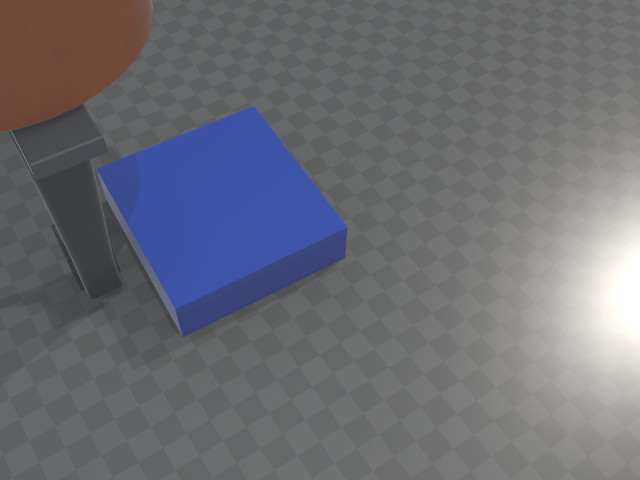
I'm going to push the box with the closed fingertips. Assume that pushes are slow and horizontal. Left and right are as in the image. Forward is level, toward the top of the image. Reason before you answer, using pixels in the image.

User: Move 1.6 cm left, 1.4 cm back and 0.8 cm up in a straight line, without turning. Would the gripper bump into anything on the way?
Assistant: Path of the gripper's tip: [96, 273] to [43, 292]
Height above the table: 0.6 cm to 1.4 cm
Nothing is in the way.
Answer: No.
